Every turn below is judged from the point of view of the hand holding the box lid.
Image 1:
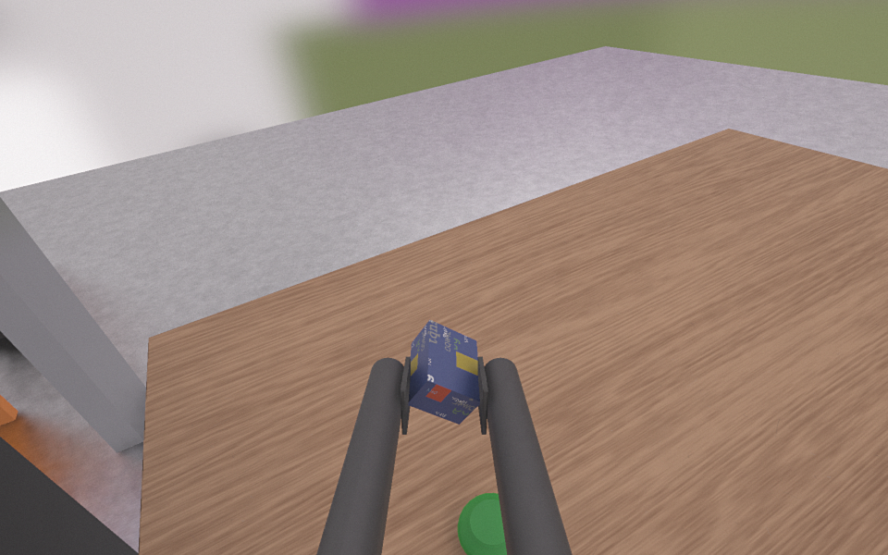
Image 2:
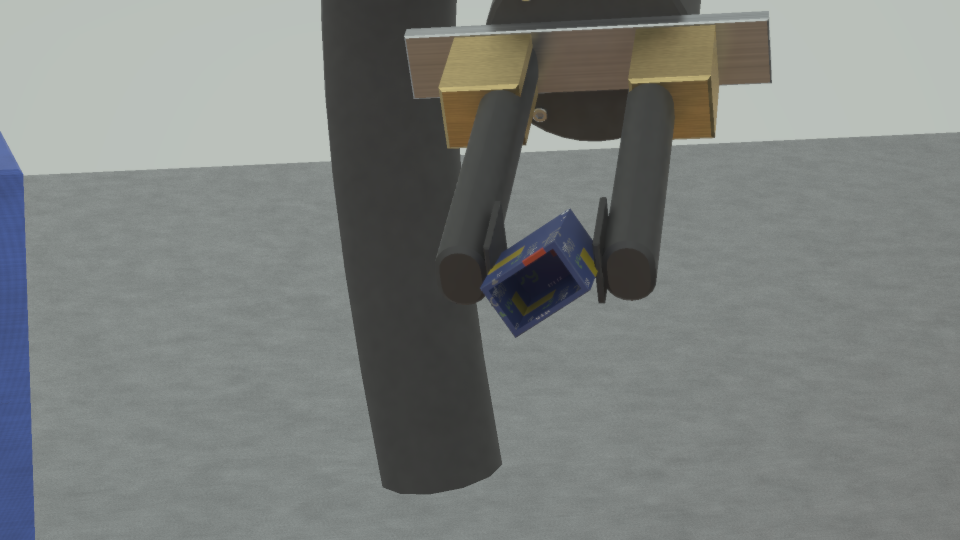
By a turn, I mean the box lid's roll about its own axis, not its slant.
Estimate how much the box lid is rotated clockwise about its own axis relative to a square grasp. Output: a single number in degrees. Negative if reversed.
31
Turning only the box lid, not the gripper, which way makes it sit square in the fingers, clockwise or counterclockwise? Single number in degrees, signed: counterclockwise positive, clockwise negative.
31
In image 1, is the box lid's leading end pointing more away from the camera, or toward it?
Away
